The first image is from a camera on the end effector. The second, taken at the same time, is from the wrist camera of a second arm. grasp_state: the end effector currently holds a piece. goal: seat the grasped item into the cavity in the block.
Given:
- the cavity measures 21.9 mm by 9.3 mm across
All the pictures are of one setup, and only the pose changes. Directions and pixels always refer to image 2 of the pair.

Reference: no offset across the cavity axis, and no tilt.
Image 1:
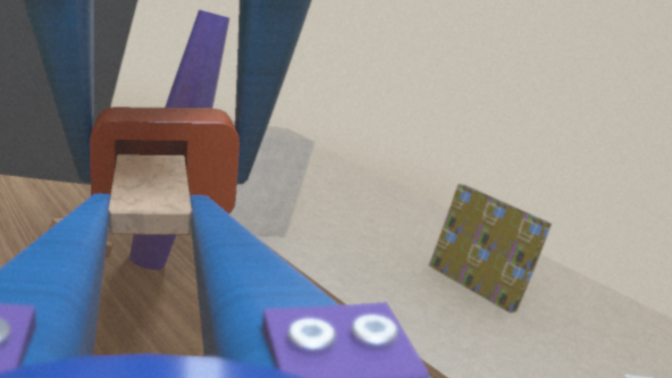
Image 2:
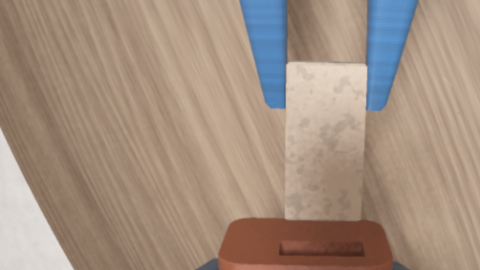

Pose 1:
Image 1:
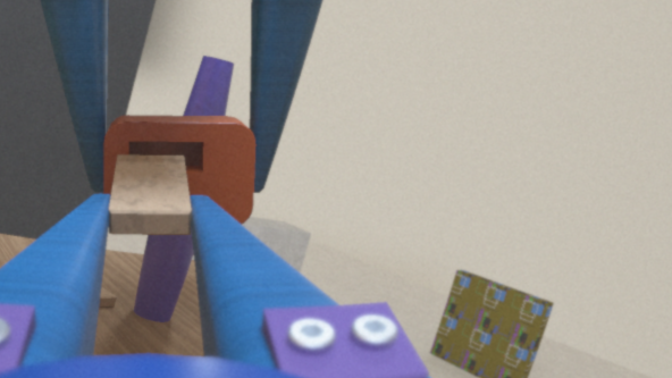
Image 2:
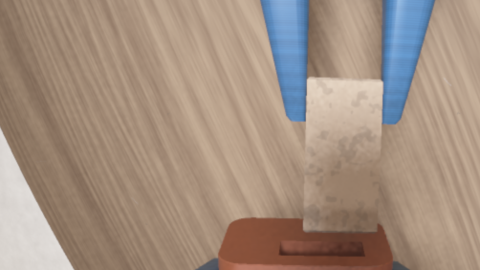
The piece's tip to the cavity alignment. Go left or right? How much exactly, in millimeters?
left, 4.4 mm

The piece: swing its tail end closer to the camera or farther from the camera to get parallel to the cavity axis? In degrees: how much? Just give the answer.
closer, 9°

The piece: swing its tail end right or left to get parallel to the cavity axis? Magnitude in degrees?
0°

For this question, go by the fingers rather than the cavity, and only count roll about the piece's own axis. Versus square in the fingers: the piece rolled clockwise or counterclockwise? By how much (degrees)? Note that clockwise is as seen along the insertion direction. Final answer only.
0°
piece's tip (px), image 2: (339, 230)
